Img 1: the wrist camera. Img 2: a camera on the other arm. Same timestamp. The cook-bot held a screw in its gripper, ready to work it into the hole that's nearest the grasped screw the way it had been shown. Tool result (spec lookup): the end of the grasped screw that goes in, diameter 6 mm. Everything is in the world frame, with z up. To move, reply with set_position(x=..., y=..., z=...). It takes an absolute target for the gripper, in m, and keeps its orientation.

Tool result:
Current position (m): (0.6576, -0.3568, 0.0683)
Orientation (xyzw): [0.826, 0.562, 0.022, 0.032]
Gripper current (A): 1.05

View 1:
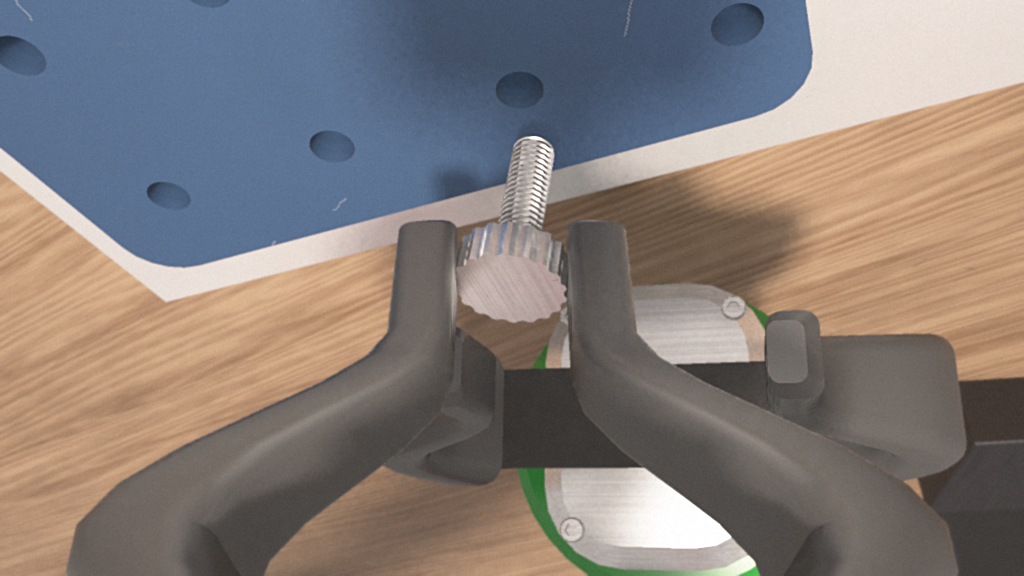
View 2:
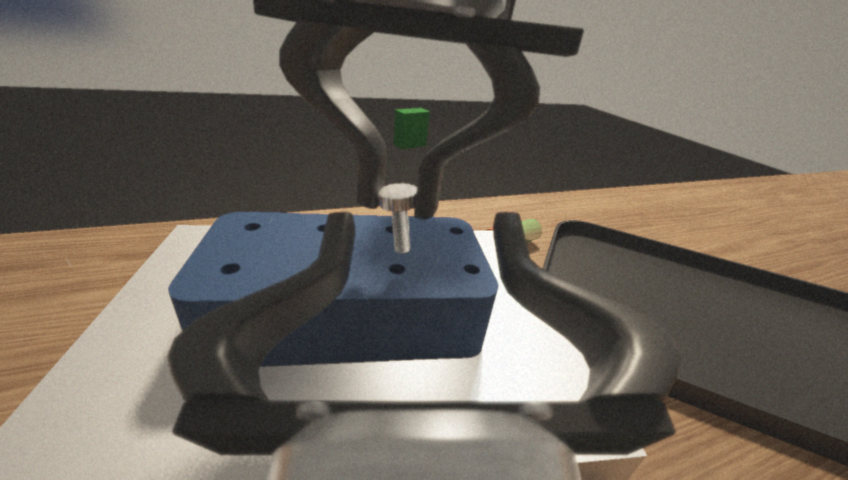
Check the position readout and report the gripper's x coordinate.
0.6576

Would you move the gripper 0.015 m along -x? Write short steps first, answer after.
Now at (0.6576, -0.3568, 0.0683)
Move by (-0.0150, 0.0000, 0.0000)
x: 0.6576 - 0.0150 = 0.6426
y: -0.3568 + 0.0000 = -0.3568
z: 0.0683 + 0.0000 = 0.0683
Answer: set_position(x=0.6426, y=-0.3568, z=0.0683)

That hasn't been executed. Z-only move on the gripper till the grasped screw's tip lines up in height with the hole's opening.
set_position(x=0.6576, y=-0.3568, z=0.0576)
